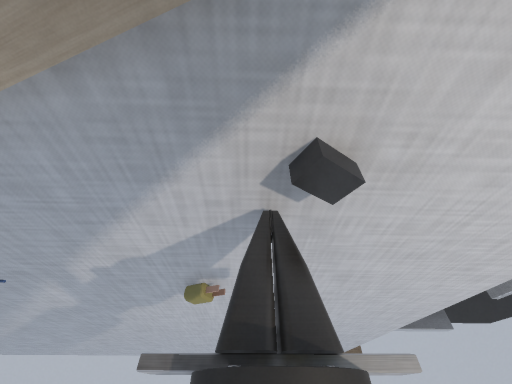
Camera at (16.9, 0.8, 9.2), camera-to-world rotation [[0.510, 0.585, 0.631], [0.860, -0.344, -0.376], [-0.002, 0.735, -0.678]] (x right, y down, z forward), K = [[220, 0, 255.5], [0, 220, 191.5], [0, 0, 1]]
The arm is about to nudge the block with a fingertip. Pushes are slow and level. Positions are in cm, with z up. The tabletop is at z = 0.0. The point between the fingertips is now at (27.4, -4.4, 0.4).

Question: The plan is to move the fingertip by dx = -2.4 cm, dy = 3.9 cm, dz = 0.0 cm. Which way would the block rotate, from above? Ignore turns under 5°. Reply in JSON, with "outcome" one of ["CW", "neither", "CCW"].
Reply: {"outcome": "CW"}

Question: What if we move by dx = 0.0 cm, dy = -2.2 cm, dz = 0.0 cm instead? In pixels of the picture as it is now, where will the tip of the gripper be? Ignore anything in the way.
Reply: (242, 224)
